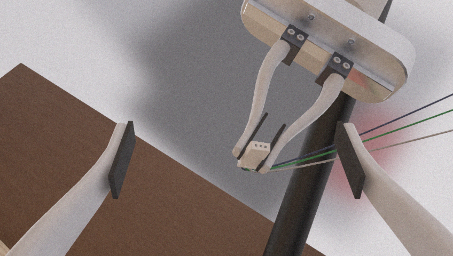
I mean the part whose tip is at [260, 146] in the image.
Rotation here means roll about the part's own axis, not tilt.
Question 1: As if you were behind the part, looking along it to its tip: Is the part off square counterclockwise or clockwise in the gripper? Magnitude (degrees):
26.0 degrees clockwise
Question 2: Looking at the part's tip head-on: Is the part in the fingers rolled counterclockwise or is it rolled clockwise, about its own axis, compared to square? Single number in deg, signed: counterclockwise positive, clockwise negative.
26.0
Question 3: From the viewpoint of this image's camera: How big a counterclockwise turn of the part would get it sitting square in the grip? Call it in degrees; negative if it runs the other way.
-26.0
